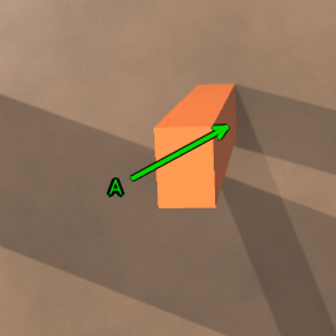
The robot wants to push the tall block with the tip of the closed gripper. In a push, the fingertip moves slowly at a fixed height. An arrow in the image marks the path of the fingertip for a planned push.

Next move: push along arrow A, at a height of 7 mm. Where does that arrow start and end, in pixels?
From (132, 178) to (226, 127)

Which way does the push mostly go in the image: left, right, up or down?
right

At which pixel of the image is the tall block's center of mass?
(204, 132)

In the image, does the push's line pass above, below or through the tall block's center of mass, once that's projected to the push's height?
Below it

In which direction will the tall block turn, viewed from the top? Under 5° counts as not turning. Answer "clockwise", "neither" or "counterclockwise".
counterclockwise
